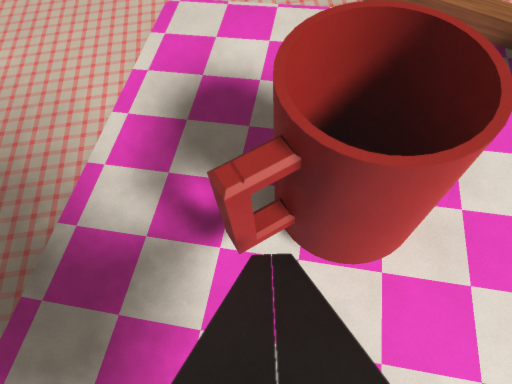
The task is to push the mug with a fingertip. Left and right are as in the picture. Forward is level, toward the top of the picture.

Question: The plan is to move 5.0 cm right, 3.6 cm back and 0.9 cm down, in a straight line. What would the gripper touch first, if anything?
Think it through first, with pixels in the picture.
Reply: Path of the gripper's tip: (271, 259) to (437, 378)
Height above the table: 4.8 cm to 3.9 cm
Nothing is in the way.
Answer: Nothing
